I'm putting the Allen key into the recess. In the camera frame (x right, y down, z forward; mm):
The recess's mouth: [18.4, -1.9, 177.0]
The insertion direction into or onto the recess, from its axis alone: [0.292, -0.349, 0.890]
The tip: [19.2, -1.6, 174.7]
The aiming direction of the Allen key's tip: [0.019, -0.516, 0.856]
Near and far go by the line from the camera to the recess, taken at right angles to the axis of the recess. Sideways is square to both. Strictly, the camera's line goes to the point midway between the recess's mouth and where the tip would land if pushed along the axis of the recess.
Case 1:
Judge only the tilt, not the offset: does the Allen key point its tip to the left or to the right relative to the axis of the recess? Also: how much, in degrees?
left, 18 deg

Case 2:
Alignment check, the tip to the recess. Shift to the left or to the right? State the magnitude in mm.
left, 1.0 mm

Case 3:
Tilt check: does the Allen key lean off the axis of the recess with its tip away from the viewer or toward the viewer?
toward

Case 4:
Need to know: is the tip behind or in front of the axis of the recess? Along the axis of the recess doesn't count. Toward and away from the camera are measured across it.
in front
